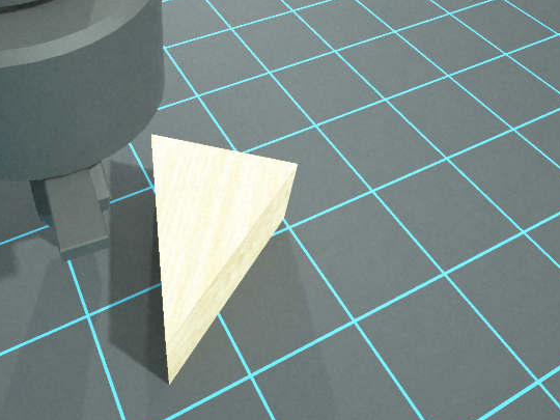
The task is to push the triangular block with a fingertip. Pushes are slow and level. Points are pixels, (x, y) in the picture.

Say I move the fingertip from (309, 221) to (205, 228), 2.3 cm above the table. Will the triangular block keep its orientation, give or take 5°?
No.
